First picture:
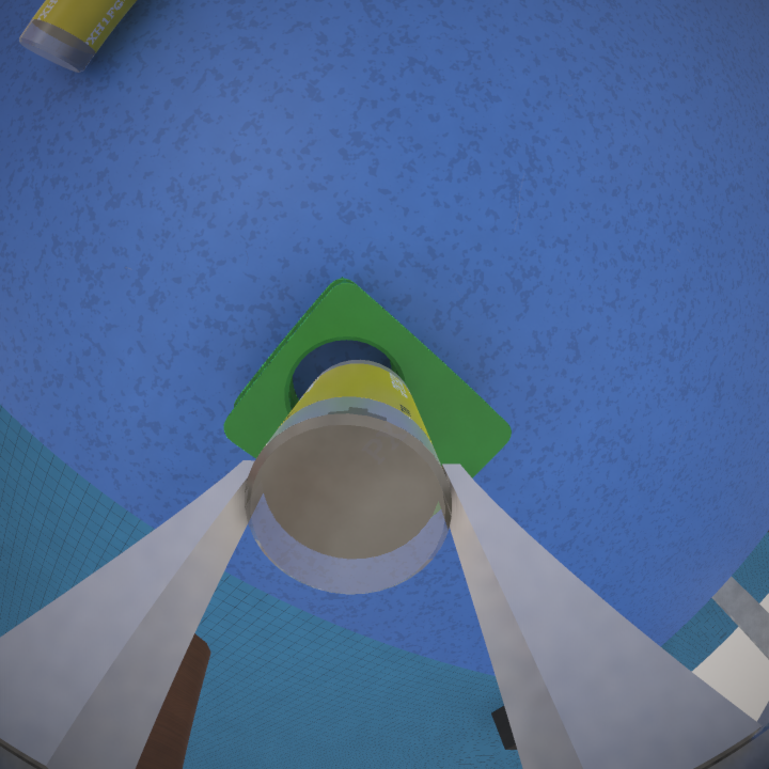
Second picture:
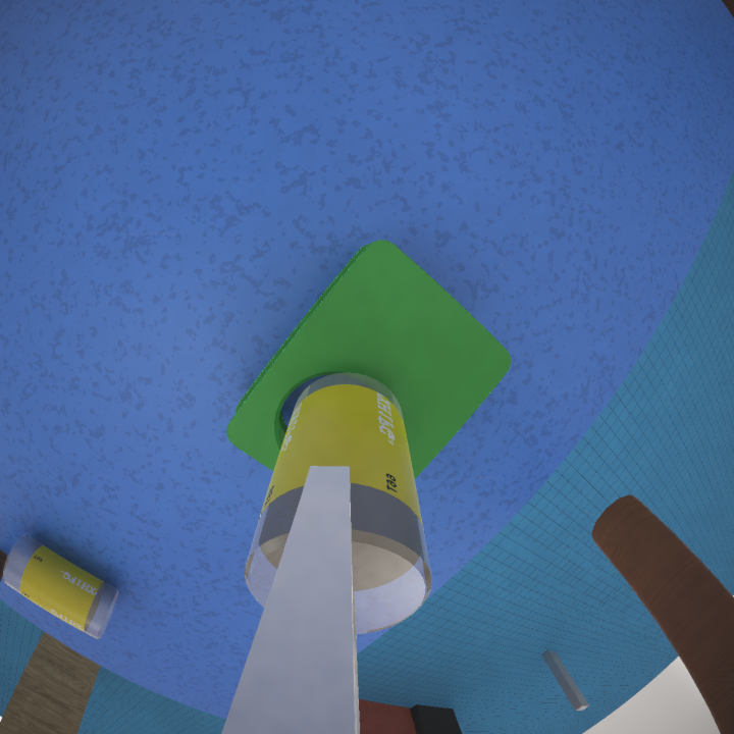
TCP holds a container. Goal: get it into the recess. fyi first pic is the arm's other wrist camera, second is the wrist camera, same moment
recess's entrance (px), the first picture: (346, 396)
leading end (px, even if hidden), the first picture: (359, 414)
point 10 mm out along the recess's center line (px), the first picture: (347, 405)
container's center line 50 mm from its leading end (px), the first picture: (354, 452)
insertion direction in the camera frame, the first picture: [-0.15, -0.33, 0.93]
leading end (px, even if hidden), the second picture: (347, 421)
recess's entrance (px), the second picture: (333, 428)
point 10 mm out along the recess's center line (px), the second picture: (334, 437)
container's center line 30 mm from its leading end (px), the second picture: (345, 458)
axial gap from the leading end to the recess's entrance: 5.3 mm
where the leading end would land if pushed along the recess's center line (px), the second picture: (346, 417)
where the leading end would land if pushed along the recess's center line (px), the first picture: (358, 409)
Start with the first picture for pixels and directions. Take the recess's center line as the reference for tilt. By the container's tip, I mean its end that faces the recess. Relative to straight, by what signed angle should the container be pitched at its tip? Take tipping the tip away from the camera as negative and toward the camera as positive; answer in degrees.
+9°
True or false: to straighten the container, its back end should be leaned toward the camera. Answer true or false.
false
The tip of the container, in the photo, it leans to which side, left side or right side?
right
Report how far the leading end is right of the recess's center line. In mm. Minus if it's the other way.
4.2
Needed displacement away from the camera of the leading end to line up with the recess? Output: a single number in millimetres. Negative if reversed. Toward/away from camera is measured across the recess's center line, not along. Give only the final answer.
-7.6
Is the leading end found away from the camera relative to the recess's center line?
yes
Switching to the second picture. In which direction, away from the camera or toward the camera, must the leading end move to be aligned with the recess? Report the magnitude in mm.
away, 4.5 mm
